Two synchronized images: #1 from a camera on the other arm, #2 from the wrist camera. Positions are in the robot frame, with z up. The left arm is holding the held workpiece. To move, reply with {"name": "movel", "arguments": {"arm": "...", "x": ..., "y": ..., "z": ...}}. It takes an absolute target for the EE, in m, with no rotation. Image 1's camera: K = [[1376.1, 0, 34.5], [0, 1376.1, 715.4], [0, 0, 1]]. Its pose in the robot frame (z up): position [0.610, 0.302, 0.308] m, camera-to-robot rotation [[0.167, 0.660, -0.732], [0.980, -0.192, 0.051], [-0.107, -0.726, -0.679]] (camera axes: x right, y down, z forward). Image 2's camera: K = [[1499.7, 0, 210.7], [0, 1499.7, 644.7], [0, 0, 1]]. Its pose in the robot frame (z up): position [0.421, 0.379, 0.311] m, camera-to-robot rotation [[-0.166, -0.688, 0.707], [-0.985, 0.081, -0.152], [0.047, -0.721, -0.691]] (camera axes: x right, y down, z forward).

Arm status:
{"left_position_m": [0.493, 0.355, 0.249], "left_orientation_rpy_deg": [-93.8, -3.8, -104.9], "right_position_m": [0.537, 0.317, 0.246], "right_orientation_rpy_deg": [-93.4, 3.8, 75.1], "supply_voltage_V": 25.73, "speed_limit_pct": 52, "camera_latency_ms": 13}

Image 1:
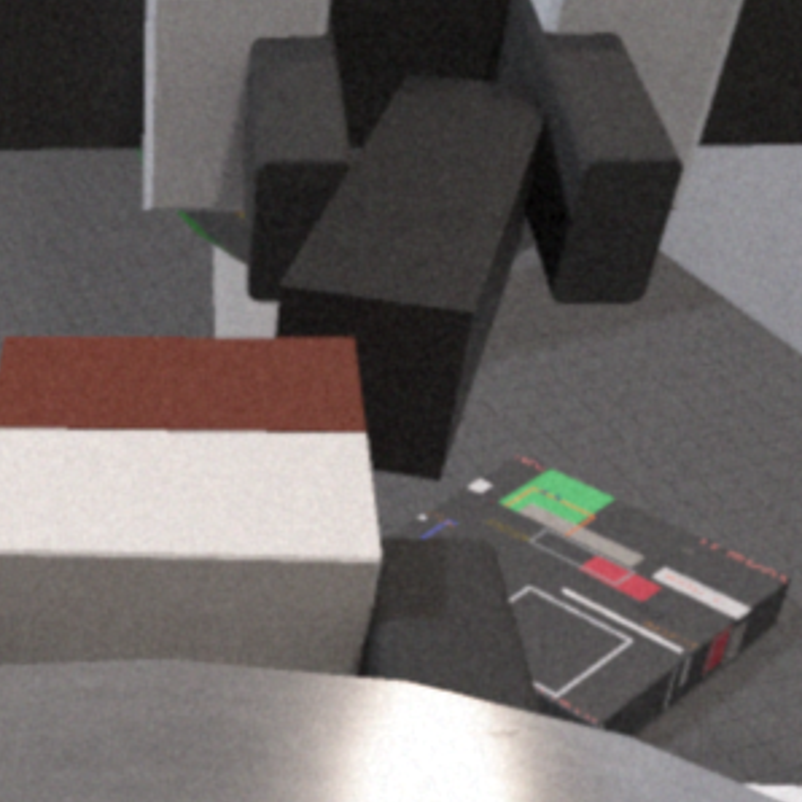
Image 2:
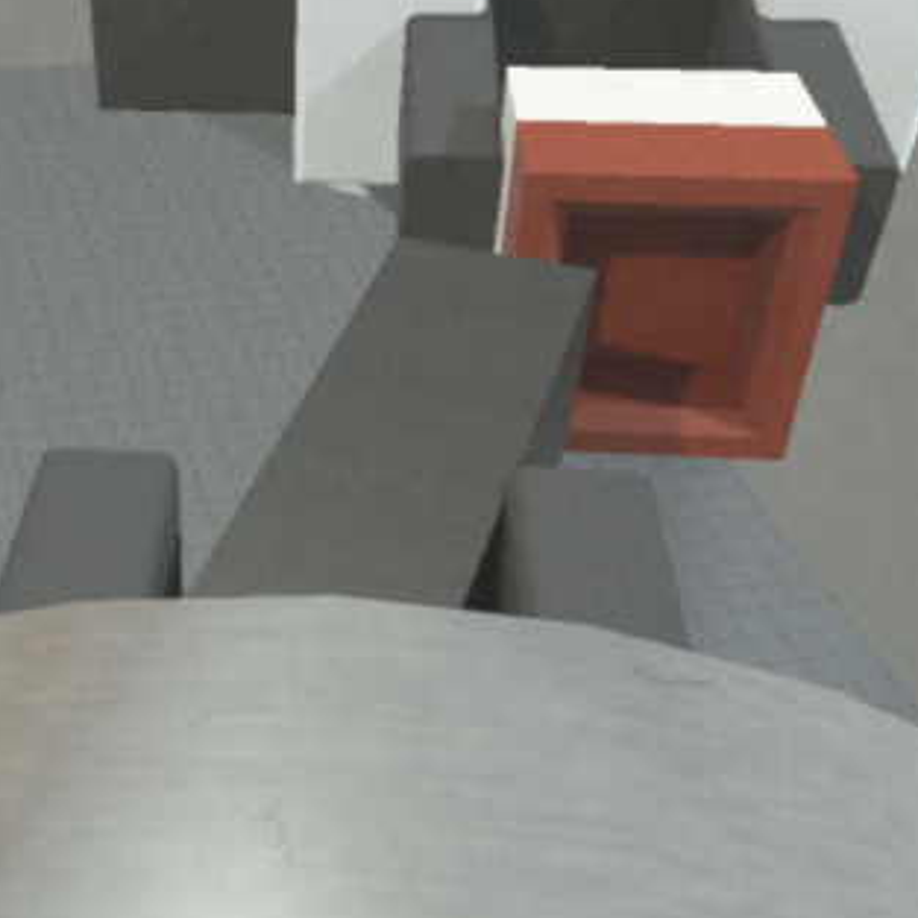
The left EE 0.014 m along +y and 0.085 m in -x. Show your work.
Now at [0.493, 0.355, 0.249]
Move by [-0.085, 0.014, 0.000]
x: 0.493 - 0.085 = 0.408
y: 0.355 + 0.014 = 0.369
z: 0.249 + 0.000 = 0.249
=> {"name": "movel", "arguments": {"arm": "left", "x": 0.408, "y": 0.369, "z": 0.249}}
